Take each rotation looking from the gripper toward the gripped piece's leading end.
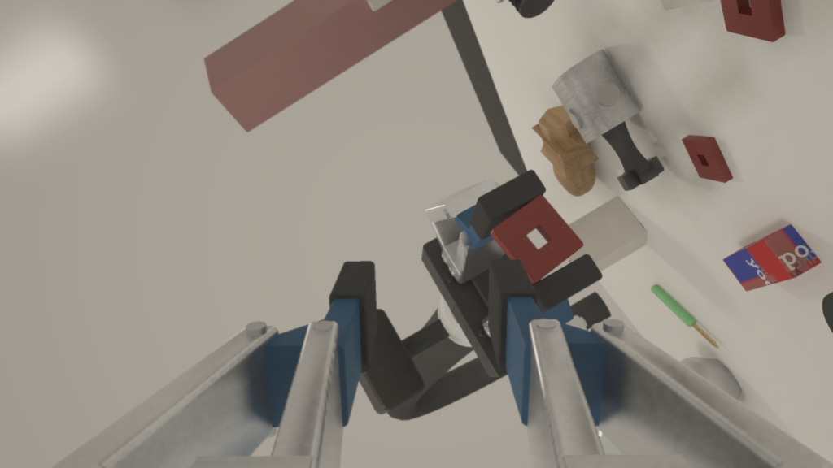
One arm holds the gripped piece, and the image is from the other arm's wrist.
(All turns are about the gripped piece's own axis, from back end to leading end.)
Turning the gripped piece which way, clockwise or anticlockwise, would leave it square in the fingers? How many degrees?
8 degrees anticlockwise
